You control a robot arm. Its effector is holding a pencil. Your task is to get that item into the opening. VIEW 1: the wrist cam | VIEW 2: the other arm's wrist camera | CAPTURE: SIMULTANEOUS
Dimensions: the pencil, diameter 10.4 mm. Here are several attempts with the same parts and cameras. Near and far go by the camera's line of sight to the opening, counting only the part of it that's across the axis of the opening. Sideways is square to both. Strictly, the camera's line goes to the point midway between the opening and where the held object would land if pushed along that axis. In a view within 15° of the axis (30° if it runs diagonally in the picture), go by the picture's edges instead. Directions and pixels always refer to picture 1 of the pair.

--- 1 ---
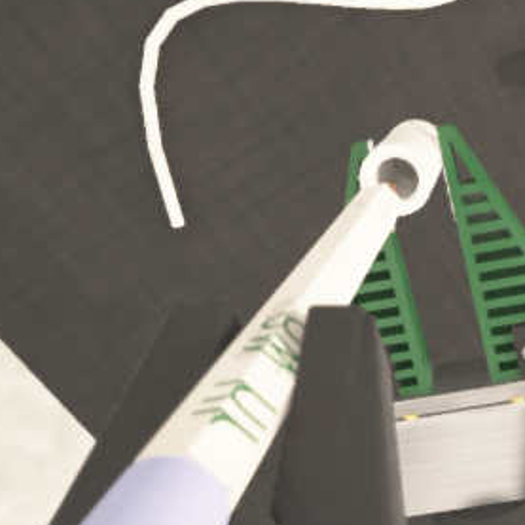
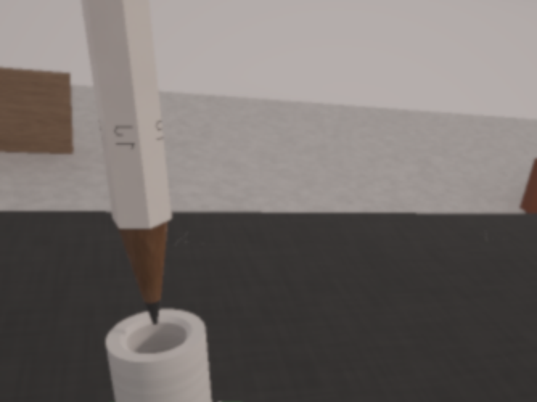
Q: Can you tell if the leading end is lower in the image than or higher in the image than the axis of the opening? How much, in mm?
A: 0.0 mm
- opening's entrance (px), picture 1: (395, 180)
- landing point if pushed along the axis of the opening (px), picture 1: (395, 180)

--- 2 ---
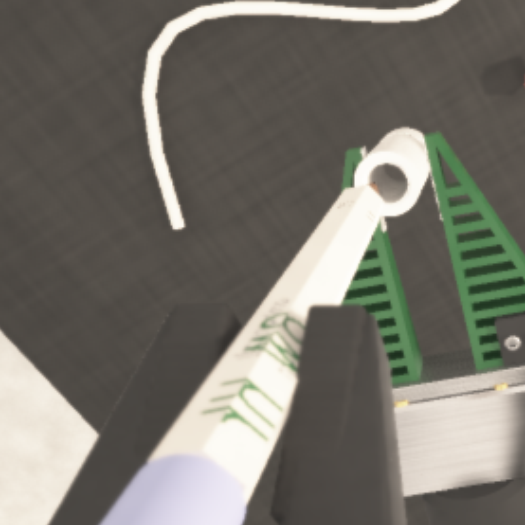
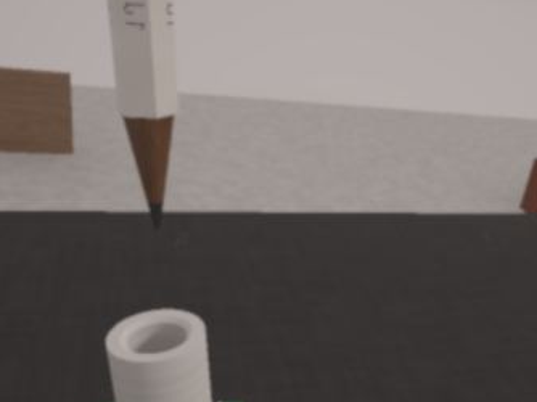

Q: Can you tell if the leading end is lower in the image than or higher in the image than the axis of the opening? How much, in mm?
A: higher, 4.7 mm
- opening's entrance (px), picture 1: (386, 184)
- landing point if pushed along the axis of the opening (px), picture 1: (386, 167)

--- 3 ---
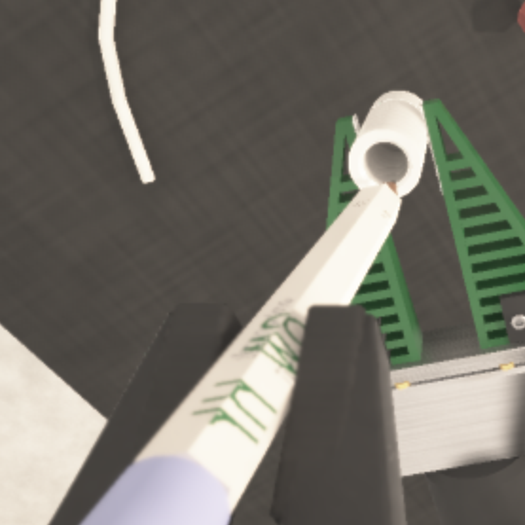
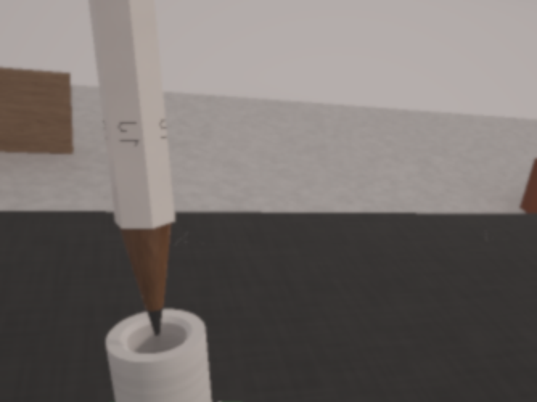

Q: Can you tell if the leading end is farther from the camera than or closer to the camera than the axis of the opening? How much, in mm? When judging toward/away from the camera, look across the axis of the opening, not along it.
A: farther, 2.7 mm
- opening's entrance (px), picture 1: (385, 165)
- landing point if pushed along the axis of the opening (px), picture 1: (395, 179)

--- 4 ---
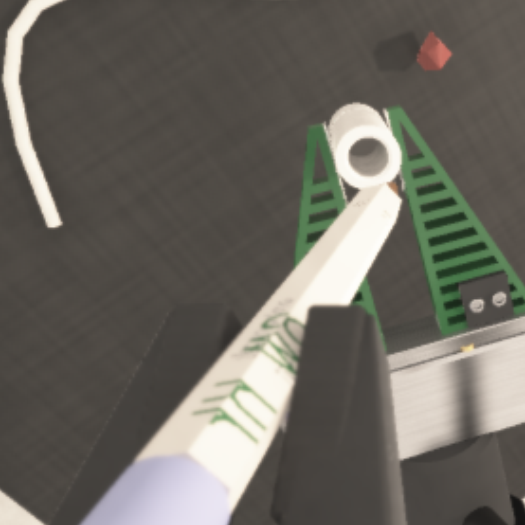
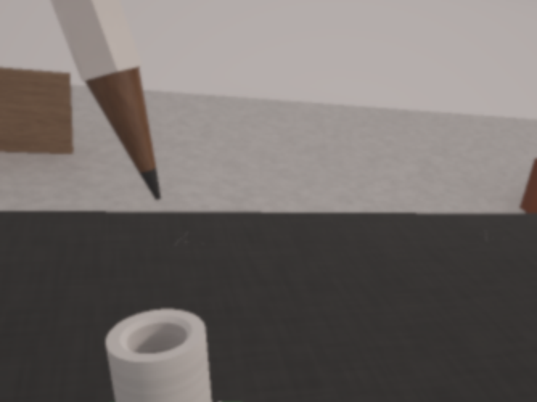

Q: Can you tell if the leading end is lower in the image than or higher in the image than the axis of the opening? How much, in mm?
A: lower, 0.4 mm
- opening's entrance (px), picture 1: (368, 158)
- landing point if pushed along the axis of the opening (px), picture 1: (382, 158)

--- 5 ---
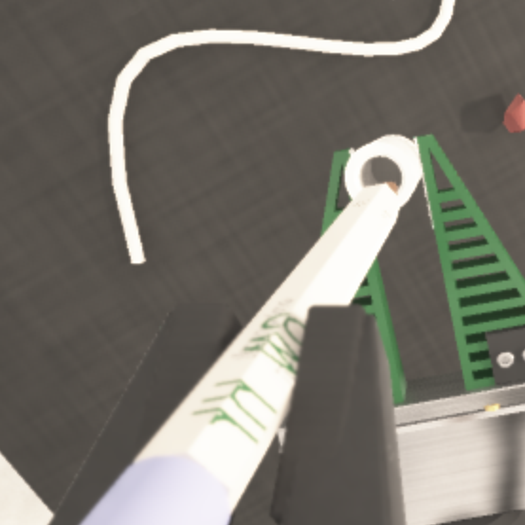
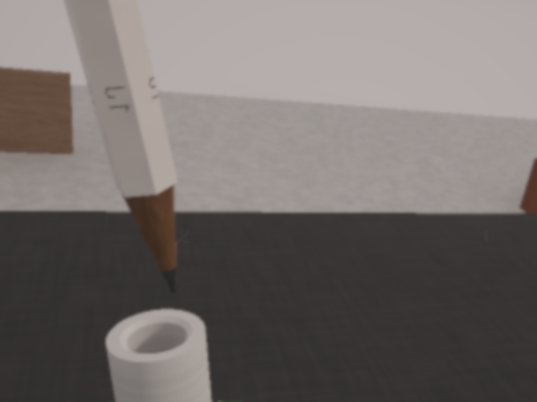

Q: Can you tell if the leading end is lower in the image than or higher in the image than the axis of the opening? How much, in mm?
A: lower, 0.1 mm
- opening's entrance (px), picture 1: (380, 178)
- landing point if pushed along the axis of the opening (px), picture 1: (397, 178)

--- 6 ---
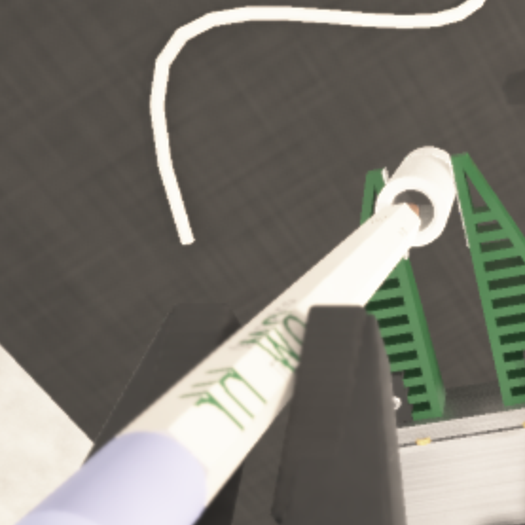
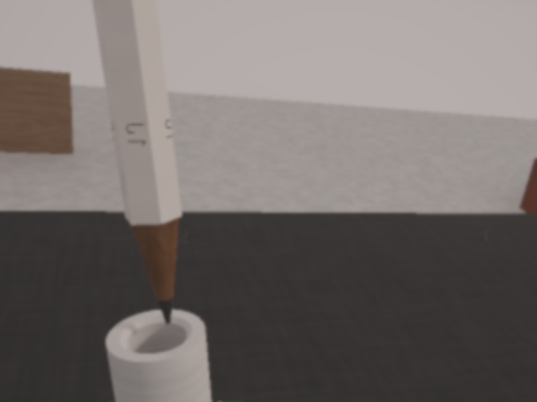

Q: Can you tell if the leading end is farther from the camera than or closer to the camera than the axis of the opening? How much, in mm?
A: closer, 2.6 mm
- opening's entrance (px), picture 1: (411, 212)
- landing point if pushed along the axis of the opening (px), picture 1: (417, 204)
